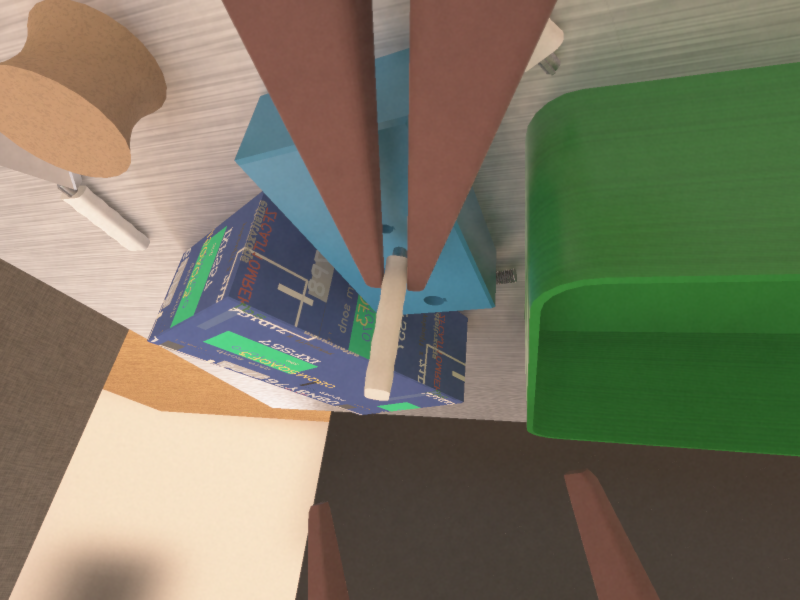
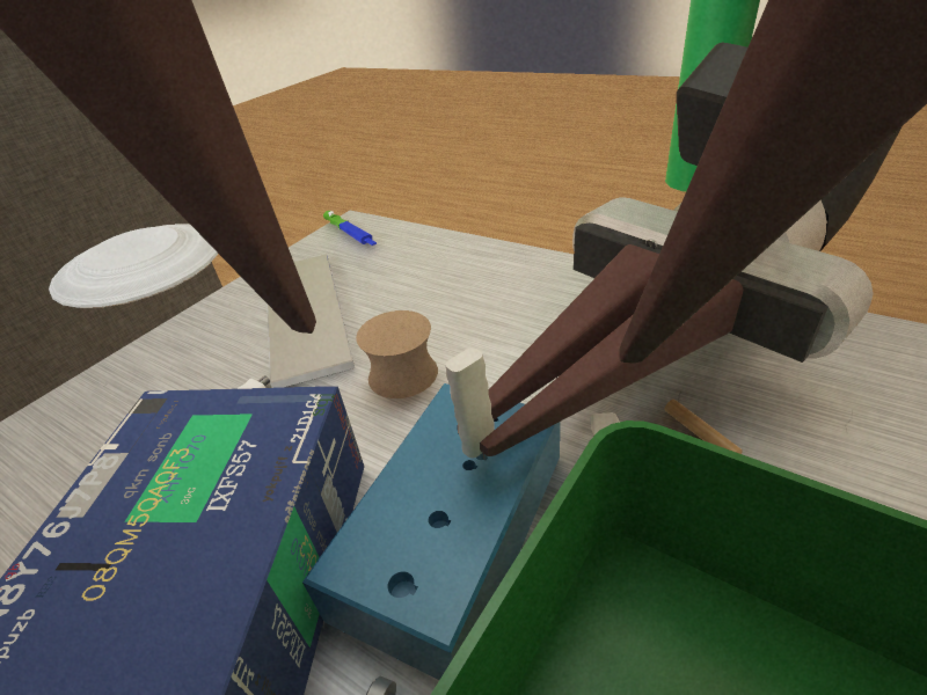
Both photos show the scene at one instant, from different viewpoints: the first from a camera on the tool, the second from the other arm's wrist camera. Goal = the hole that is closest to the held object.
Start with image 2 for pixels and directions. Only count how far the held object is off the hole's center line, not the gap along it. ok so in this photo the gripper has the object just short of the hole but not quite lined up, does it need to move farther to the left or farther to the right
farther to the left
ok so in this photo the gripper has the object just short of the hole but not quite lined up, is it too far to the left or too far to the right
too far to the right
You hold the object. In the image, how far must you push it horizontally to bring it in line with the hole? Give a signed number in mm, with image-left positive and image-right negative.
+4.6 mm
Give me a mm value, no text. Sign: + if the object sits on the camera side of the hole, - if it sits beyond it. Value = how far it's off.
3.4
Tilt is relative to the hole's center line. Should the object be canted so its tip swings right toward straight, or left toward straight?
Left
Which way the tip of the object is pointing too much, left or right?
It points too much to the right.
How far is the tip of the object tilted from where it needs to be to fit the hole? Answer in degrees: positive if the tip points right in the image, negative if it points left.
+2.3°
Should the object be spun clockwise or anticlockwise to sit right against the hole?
anticlockwise
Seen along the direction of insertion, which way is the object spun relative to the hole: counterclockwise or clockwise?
It's spun clockwise.
